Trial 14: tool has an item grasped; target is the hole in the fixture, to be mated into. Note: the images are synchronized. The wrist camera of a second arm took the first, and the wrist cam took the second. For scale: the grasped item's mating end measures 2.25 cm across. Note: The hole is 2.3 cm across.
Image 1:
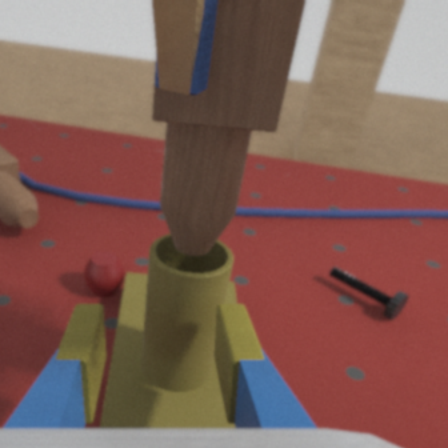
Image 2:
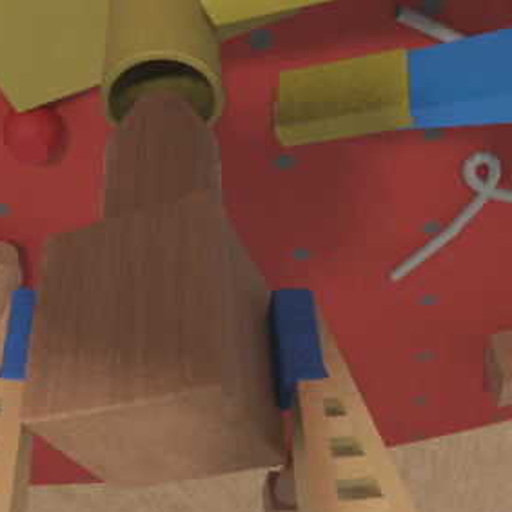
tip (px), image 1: (192, 246)
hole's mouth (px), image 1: (191, 252)
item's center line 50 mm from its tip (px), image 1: (216, 70)
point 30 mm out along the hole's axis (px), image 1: (204, 159)
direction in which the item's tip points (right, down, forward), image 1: [-0.08, 0.77, 0.64]
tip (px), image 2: (162, 109)
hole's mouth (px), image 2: (161, 102)
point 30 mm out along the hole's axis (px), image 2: (161, 206)
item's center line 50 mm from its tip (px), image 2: (161, 307)
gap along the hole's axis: 2 mm
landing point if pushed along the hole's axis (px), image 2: (162, 102)
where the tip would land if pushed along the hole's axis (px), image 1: (191, 252)
